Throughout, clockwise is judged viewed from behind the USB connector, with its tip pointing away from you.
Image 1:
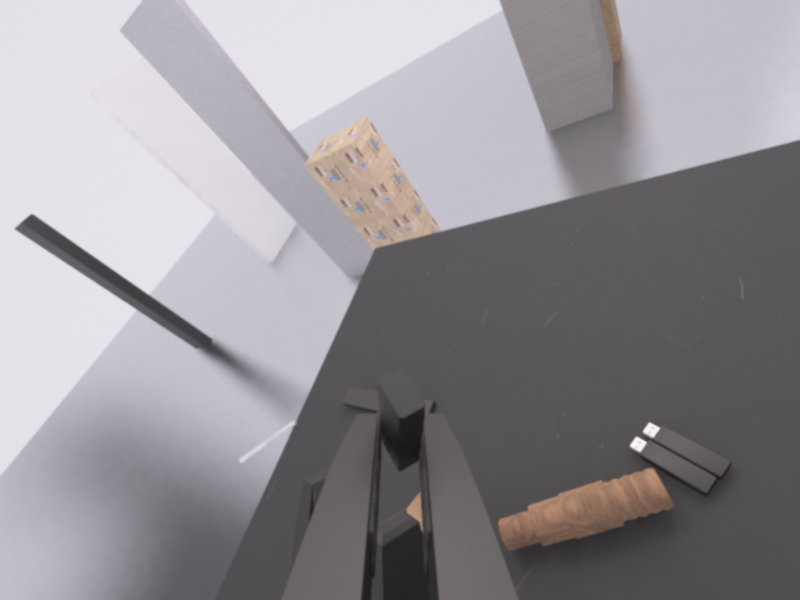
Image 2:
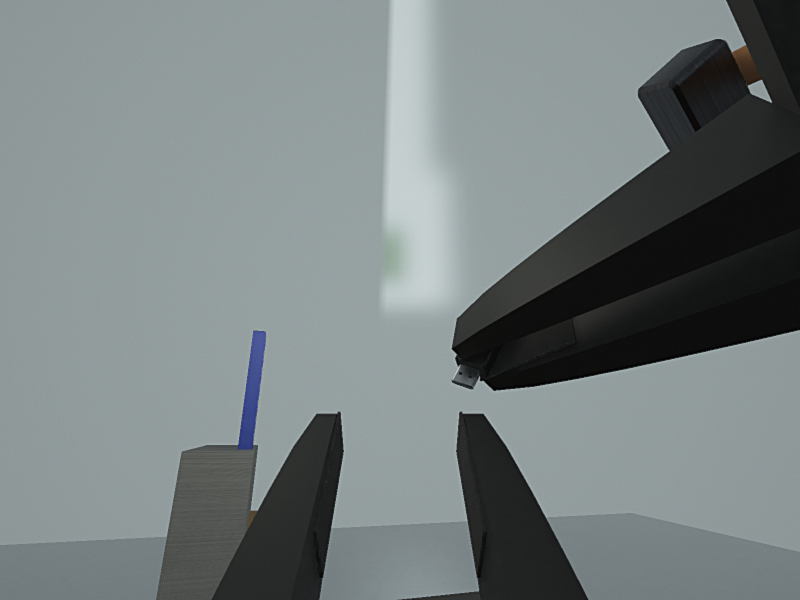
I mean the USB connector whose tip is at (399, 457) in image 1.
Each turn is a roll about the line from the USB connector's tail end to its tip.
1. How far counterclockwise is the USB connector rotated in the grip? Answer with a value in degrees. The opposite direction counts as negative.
30
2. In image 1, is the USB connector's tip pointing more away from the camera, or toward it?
away
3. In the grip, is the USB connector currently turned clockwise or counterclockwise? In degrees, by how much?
30° counterclockwise
